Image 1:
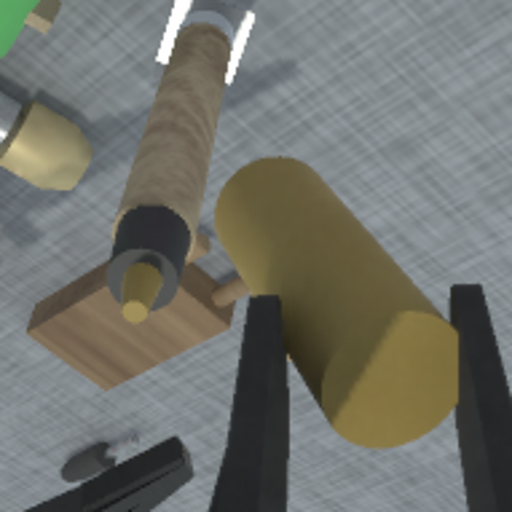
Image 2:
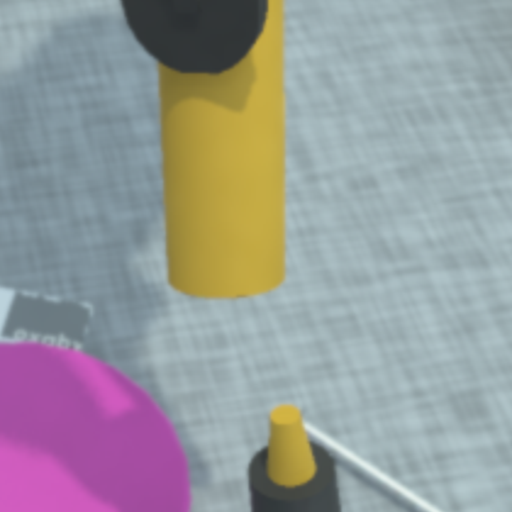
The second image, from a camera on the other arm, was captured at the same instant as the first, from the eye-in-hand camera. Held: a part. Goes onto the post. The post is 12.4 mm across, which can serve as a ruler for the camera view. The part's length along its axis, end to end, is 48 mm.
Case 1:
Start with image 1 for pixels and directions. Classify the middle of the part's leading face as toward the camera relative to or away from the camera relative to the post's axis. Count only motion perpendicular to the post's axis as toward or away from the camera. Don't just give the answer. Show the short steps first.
Image 1: leading end at (271, 211), post at (134, 312)
Image 2: leading end at (226, 279), post at (285, 414)
Let g be the gap along the axis, d the offset away from image 1's camera, and s the offset to the right in image 1
s ≈ 16.9 mm
In image 1 it looks -17.9 mm out along the axis: 0.53 g + 0.85 d - 0.08 s = -17.9
In image 2 it looks 19.6 mm out along the axis: 0.74 g - 0.42 d + 0.52 s = 19.6
Solving: g = 2.6 mm, d = -21.1 mm
So: Toward

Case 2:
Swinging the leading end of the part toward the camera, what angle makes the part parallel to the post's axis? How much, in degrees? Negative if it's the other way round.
6

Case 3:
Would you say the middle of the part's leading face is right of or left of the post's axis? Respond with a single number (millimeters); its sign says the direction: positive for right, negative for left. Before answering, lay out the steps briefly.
Leading end at (271, 211), post at (134, 312)
Gap along the axis ≈ 2.6 mm
Pushed straight on, it lands at (272, 203)
Its miss has a component of 117.5 px right
Scale that way ≈ 6.97 px/mm
Offset = 117.5 / 6.97 = 16.9 mm
So: 16.9
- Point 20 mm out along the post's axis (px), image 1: (116, 388)
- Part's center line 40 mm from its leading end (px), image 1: (370, 347)
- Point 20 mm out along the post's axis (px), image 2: (270, 283)
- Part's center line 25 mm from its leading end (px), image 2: (221, 99)
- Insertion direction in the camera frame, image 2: [0.17, 0.76, 0.62]
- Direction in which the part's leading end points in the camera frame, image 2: [0.06, 0.92, 0.39]
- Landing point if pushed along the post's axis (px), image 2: (228, 294)
